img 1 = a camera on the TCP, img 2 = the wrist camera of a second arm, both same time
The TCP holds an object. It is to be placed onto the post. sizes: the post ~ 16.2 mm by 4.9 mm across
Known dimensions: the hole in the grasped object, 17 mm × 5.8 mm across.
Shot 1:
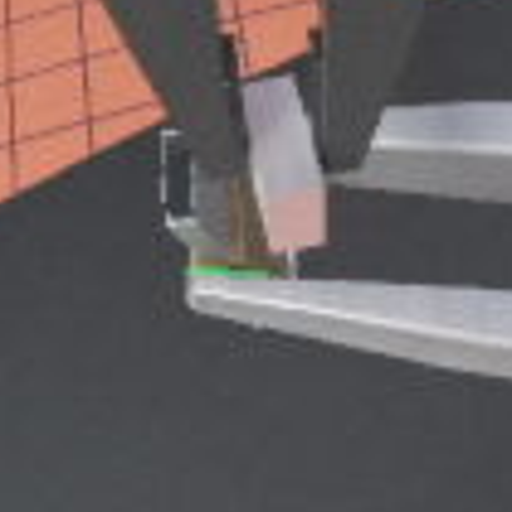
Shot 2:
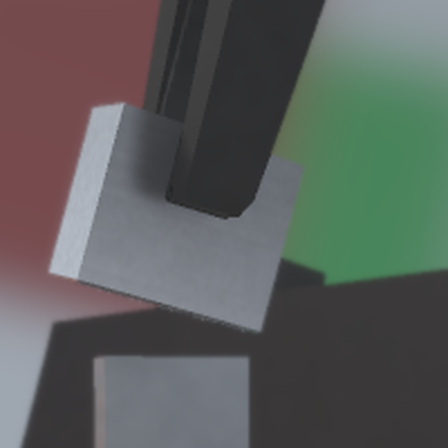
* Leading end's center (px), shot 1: (283, 195)
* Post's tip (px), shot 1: (177, 176)
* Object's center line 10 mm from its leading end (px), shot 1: (281, 159)
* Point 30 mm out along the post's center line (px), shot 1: (120, 115)
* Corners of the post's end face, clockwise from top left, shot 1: (159, 131), (189, 126), (196, 223), (166, 227)
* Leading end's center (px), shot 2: (154, 304)
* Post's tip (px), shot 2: (171, 357)
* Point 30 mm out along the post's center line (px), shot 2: (164, 90)
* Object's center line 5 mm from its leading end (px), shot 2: (167, 253)
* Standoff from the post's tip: 4.3 mm
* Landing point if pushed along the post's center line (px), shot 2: (154, 350)
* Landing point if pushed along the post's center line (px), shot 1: (288, 202)
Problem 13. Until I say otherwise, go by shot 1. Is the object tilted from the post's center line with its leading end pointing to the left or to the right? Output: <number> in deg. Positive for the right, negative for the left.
-7
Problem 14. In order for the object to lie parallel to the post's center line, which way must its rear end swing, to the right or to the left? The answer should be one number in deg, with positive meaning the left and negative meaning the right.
+7
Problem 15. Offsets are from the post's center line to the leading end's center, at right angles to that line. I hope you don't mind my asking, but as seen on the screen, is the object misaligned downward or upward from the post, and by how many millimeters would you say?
Downward, 5.3 mm
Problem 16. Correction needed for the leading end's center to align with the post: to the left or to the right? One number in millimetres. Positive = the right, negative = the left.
-17.5
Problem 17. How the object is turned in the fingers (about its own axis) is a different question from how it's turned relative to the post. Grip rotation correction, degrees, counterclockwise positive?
-9°
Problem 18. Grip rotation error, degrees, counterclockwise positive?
+9°
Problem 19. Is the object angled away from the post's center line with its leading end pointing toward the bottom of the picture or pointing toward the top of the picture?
Down
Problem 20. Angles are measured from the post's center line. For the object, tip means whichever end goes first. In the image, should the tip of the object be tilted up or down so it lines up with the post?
up
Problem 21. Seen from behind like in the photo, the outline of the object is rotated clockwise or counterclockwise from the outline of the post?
counterclockwise
